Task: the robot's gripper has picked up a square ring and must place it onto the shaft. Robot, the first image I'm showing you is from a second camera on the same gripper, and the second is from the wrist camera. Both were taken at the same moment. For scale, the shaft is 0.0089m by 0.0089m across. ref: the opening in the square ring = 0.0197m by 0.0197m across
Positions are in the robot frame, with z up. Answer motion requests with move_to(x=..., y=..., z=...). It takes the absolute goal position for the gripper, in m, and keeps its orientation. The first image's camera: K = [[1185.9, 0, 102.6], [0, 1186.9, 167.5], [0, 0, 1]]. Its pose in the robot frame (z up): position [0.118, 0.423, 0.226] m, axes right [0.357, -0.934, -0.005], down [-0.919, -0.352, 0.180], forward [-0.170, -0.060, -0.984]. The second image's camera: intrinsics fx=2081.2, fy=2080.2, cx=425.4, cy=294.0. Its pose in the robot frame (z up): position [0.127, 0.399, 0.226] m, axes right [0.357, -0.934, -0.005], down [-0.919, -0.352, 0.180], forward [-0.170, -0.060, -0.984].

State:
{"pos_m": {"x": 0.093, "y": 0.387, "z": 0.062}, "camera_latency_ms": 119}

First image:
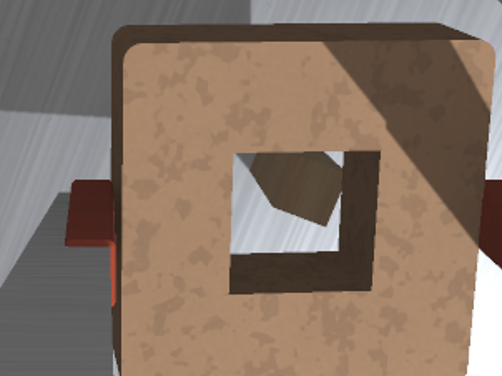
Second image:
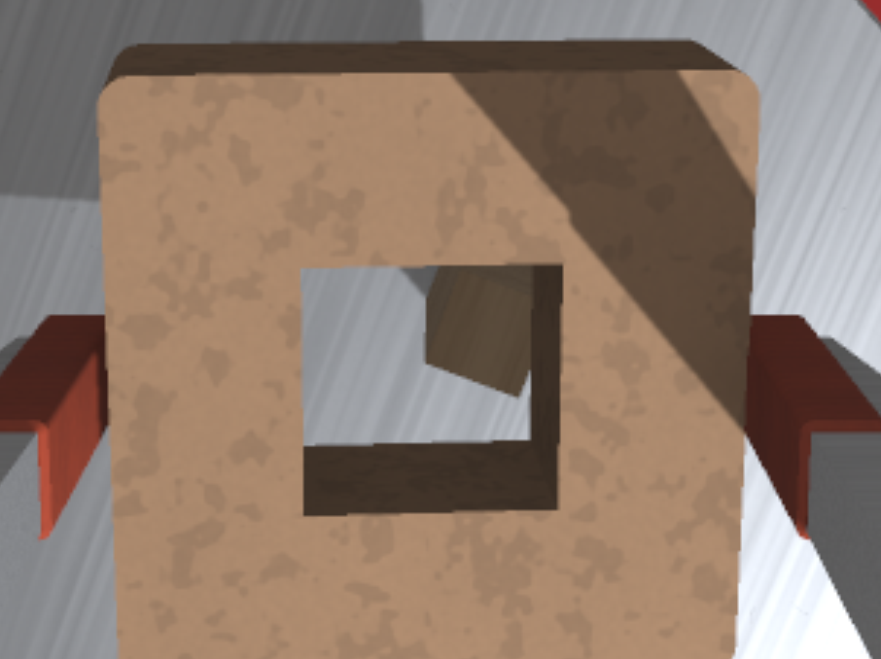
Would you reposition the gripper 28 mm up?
move_to(x=0.093, y=0.387, z=0.090)
